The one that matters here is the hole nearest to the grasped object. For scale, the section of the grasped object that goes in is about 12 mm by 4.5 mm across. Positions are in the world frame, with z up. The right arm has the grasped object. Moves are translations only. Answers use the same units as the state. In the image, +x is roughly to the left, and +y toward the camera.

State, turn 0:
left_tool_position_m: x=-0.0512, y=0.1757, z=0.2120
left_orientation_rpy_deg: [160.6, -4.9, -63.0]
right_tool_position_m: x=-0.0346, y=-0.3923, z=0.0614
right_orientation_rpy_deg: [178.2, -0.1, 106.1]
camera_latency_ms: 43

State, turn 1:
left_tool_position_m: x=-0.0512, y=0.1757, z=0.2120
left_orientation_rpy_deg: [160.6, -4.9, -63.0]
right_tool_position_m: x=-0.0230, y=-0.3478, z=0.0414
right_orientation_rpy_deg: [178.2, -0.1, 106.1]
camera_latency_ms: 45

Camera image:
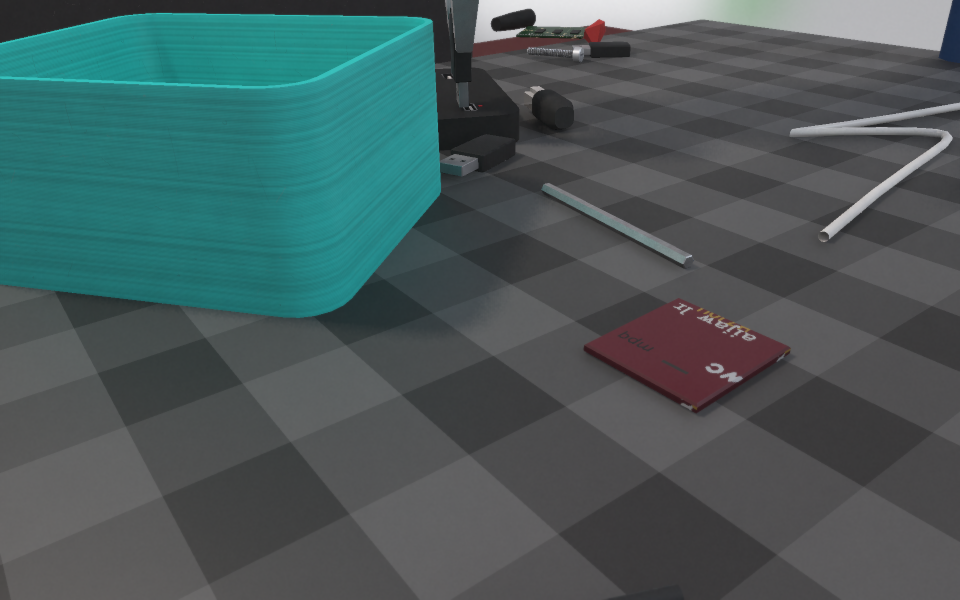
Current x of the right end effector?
-0.0230 m

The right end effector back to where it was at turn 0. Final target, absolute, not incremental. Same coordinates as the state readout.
x=-0.0346, y=-0.3923, z=0.0614

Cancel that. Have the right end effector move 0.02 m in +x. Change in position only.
x=0.0200, y=0.0000, z=0.0000
